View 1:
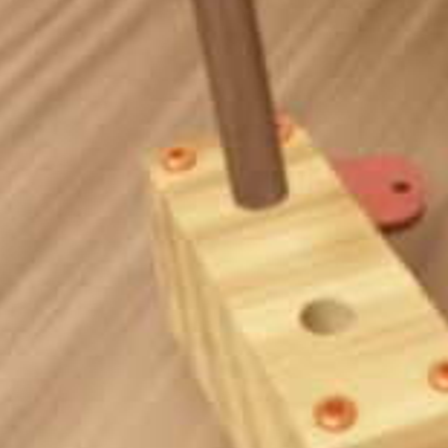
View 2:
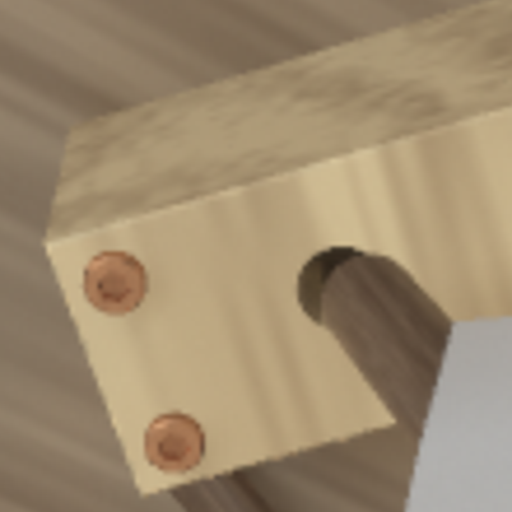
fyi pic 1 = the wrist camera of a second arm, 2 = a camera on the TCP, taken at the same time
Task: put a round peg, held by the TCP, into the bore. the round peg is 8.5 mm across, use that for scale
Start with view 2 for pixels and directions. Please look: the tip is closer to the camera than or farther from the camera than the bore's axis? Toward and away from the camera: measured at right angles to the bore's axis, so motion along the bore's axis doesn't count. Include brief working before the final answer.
View 2: tip at (367, 299), bore at (341, 288)
View 1: tip at (261, 198), bore at (326, 316)
Let g be the gap along the axis, d the offset away from view 2's camera, and s the offset to the right in view 2
s ≈ 2.2 mm
In view 2 it looks 1.2 mm out along the axis: 0.38 g + 0.92 d - 0.01 s = 1.2
In view 1 it looks 18.0 mm out along the axis: 0.75 g + 0.14 d + 0.65 s = 18.0
Solving: g = 23.7 mm, d = -8.4 mm
=> closer

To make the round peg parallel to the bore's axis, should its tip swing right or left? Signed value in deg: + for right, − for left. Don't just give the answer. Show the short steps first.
Tip at (367, 299)
20 mm back along its center line: (427, 373)
If it were straight, that would be at (381, 396)
The difference has a component of 48.0 px right
At about 12.65 px/mm, that's 48.0 / 12.65 = 3.8 mm
Its rear end leans asin(3.8 / 20) = 11° that way, so its tip points left
=> 11

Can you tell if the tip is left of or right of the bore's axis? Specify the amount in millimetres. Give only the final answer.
2.2 mm right

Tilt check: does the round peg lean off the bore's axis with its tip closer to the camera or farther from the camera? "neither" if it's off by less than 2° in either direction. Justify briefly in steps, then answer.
Tip at (367, 299)
20 mm back along its center line: (427, 373)
If it were straight, that would be at (381, 396)
The difference has a component of 15.1 px closer to the camera
At about 11.44 px/mm, that's 15.1 / 11.44 = 1.3 mm
Its rear end leans asin(1.3 / 20) = 4° that way, so its tip points farther from the camera
=> farther
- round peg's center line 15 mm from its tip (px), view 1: (243, 106)
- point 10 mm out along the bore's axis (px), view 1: (324, 267)
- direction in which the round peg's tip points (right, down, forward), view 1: [0.15, 0.85, 0.50]
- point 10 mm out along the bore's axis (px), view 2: (346, 328)
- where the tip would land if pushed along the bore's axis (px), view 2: (352, 207)
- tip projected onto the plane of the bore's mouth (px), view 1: (272, 317)
